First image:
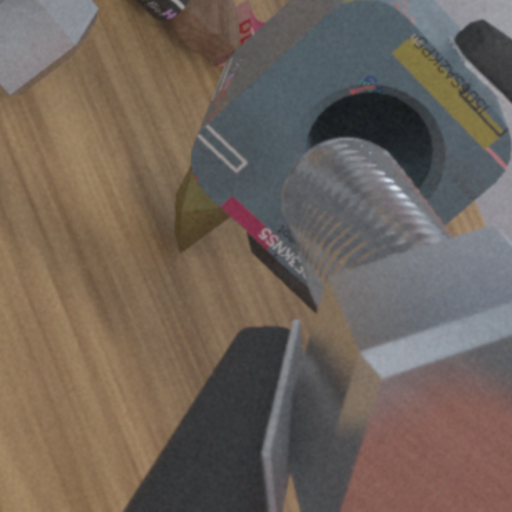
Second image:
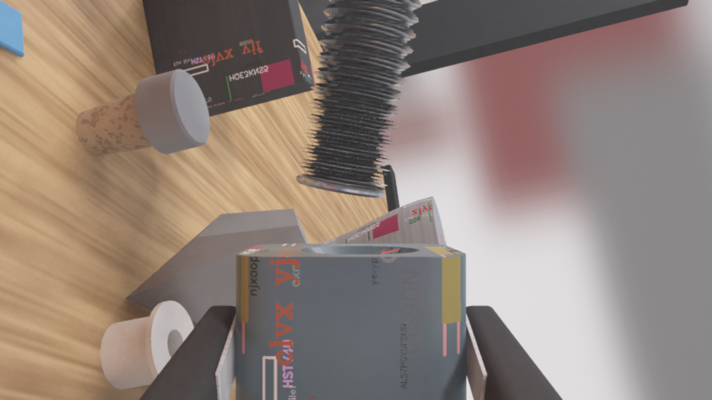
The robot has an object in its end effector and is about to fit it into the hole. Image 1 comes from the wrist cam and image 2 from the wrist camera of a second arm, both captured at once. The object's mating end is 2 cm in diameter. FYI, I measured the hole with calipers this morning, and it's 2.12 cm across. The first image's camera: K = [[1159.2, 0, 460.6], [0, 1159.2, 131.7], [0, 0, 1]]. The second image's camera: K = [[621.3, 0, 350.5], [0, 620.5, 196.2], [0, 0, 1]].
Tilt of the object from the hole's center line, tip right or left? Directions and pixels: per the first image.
Left

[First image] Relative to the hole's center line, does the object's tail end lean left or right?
Right

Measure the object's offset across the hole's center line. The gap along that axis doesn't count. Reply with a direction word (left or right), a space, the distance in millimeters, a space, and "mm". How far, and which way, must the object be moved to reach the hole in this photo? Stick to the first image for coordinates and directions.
right 4.1 mm

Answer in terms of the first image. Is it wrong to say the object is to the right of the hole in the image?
Yes

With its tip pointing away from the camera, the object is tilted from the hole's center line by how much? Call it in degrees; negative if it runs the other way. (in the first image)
+3.3

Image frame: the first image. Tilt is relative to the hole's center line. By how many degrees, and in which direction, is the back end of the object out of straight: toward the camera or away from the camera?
3.3°, toward the camera

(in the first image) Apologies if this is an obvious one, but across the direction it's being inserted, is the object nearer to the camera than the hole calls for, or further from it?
further

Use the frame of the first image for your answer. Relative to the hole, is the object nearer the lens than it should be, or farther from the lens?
Farther
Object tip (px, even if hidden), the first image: (343, 195)
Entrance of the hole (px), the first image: (369, 157)
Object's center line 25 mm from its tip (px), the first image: (376, 256)
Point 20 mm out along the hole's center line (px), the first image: (370, 204)
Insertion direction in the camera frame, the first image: [-0.08, -0.33, 0.94]
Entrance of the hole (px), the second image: (359, 249)
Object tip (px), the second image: (339, 189)
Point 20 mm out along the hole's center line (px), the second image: (359, 154)
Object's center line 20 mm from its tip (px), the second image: (356, 96)
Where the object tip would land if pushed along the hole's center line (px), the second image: (339, 249)
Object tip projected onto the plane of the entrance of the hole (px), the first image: (344, 166)

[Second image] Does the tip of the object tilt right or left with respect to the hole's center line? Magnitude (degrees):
Left, 10.2°

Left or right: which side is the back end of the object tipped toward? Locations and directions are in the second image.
Right
